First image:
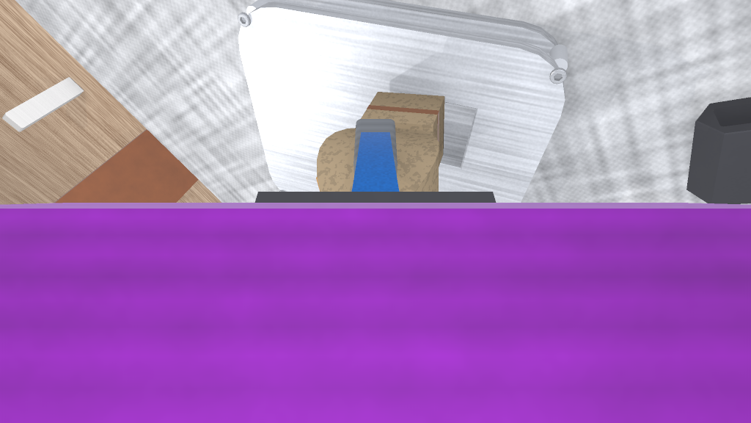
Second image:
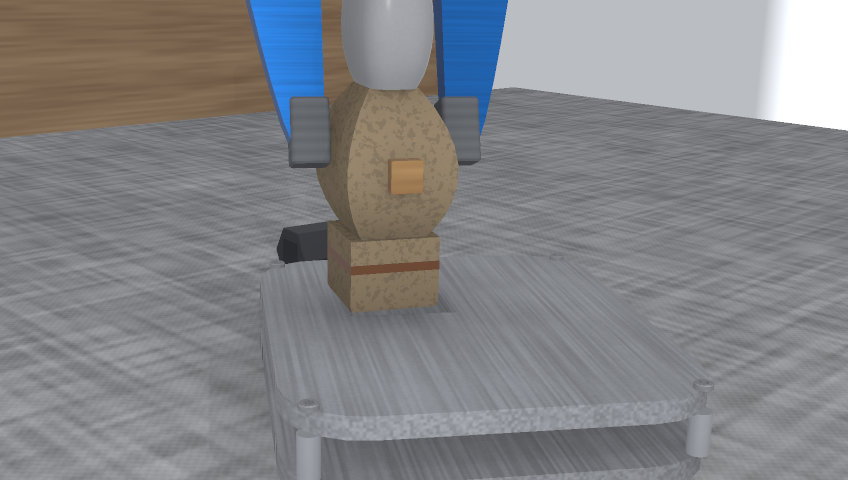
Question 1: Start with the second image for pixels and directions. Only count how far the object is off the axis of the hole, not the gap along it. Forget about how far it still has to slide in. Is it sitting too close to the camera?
Yes
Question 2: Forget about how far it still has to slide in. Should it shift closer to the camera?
No
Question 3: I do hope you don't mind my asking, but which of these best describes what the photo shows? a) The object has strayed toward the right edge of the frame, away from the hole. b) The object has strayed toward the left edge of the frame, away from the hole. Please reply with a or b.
b
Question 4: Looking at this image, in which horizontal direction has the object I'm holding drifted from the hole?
To the left.
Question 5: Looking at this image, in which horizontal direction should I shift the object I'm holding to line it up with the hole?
To the right.
